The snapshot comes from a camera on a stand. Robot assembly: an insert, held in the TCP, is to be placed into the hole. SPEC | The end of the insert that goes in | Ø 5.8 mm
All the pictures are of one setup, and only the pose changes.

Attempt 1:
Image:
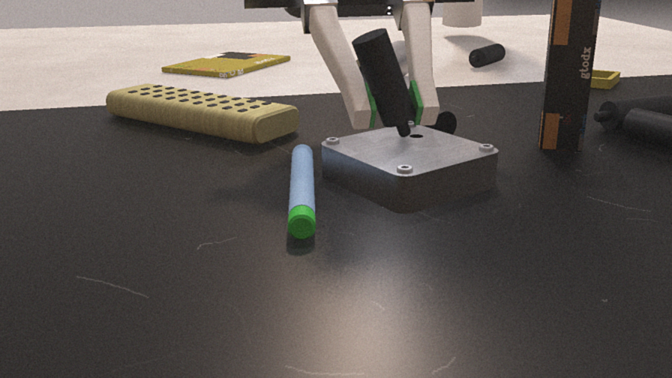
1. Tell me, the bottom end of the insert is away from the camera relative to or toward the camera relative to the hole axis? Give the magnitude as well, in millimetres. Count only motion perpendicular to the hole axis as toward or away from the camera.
1 mm toward

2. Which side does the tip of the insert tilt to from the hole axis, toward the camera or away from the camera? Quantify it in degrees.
7.7° away

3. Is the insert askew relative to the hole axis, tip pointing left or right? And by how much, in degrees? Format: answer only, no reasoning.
19.9° right

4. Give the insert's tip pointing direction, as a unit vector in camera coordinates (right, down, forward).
[0.37, 0.83, 0.41]

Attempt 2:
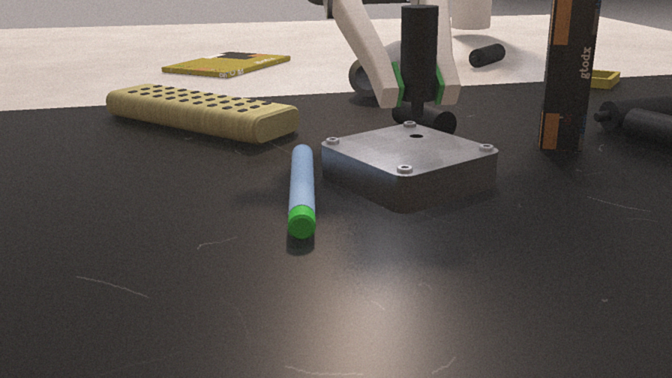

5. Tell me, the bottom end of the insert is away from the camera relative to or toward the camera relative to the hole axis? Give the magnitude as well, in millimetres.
0 mm

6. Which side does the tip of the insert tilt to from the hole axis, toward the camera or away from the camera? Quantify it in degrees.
0.0°

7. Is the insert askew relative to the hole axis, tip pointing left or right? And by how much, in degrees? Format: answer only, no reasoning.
0.0°

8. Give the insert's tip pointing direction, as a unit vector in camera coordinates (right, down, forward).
[0.02, 0.93, 0.36]

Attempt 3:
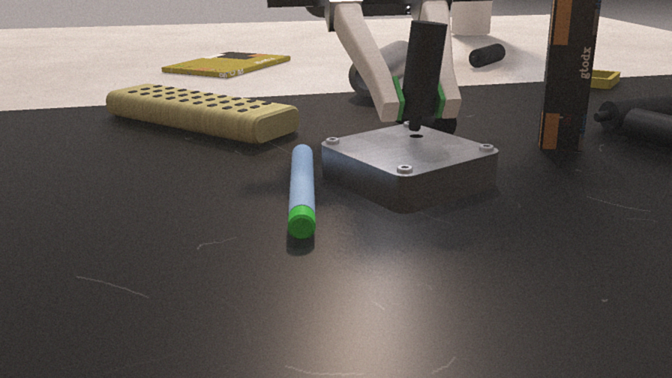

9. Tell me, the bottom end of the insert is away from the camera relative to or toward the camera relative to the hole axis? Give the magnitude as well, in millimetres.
2 mm away

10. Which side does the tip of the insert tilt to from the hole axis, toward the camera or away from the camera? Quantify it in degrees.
2.1° toward

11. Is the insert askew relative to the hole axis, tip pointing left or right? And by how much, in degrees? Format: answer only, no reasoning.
6.5° left

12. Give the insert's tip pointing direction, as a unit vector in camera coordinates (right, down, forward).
[-0.10, 0.94, 0.33]
